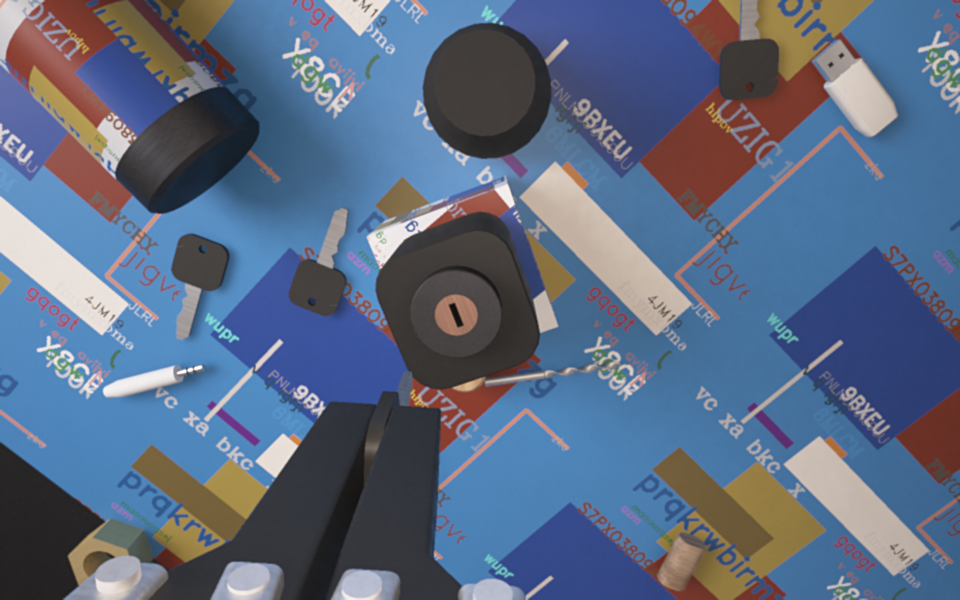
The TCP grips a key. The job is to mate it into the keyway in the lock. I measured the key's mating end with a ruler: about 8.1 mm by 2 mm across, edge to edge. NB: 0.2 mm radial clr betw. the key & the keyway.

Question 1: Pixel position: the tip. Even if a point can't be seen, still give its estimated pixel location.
[408, 381]
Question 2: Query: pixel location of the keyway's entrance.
[456, 315]
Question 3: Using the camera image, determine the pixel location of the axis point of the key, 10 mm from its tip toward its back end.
[403, 397]
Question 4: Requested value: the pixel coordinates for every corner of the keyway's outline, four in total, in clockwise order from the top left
[448, 304], [454, 302], [464, 325], [457, 327]
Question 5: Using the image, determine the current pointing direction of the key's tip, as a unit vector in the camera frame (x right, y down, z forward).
[0.02, -0.27, 0.96]
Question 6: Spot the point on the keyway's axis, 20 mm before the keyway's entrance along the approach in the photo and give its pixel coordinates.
[452, 334]
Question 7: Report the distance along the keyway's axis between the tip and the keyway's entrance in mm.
45 mm
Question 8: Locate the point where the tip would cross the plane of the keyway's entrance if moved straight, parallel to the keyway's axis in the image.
[426, 328]
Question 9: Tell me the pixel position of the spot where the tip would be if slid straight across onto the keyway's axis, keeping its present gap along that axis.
[446, 365]
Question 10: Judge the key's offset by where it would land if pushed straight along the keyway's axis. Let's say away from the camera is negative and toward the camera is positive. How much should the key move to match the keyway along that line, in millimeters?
+7 mm
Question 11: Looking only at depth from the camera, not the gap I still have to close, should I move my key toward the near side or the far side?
Toward the near side.
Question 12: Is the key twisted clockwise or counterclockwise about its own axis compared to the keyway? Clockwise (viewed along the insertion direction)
clockwise
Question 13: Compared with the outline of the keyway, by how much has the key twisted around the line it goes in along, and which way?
Clockwise, 24°.
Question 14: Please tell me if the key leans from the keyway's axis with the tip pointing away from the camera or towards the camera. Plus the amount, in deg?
0°
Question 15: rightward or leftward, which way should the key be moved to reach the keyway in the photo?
rightward
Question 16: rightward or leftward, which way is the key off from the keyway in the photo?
leftward
